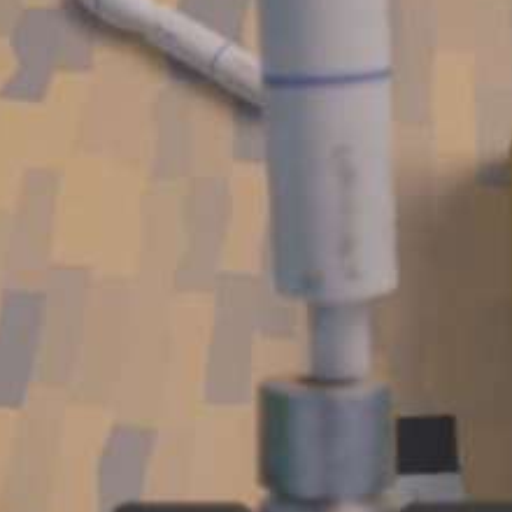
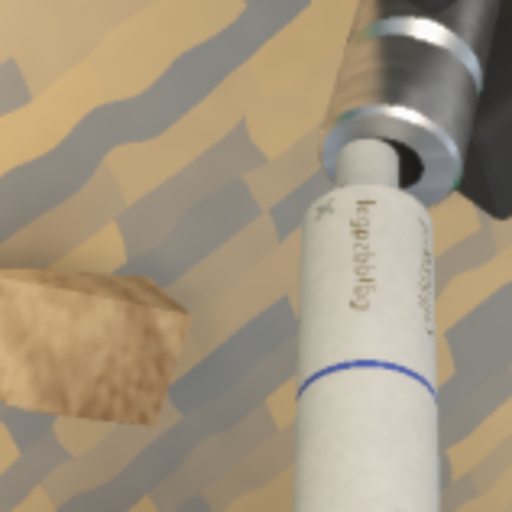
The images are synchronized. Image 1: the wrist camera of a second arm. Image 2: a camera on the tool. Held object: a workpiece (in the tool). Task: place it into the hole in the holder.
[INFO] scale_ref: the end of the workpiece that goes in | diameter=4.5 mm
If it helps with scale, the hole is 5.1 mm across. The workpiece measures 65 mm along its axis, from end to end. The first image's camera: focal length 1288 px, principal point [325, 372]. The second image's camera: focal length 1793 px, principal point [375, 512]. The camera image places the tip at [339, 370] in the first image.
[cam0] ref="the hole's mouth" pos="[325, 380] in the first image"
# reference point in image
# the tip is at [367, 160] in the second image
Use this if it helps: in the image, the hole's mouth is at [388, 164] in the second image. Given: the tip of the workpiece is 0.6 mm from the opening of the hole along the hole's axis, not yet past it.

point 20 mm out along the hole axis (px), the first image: [325, 108]
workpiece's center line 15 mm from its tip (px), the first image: [330, 173]
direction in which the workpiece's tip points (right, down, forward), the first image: [0.05, 0.95, 0.32]
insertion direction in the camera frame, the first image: [0.00, 0.99, 0.14]
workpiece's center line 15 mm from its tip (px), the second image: [366, 323]
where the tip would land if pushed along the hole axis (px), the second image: [368, 155]
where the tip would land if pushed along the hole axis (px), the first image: [339, 377]

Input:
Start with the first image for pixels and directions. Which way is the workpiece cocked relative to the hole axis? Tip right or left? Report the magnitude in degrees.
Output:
right, 3°

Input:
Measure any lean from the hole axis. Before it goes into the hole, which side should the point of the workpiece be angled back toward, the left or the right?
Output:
It should be angled back toward the left.

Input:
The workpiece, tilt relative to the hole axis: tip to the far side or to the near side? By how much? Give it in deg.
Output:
far side, 10°

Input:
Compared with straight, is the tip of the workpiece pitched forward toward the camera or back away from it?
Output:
The tip is pitched back away from the camera.

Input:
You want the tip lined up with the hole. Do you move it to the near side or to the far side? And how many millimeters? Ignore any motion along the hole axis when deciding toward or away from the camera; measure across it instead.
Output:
near side, 1.2 mm

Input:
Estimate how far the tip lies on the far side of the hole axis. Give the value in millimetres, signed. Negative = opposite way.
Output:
1.2

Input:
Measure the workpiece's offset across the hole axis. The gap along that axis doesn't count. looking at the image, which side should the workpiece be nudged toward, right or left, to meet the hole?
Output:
left

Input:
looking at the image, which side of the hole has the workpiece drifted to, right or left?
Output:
right

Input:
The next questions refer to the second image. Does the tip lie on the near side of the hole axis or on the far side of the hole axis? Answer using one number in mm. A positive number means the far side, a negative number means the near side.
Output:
-0.4

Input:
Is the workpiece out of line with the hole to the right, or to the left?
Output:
left

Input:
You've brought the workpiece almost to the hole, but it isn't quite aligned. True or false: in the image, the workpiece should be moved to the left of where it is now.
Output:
False
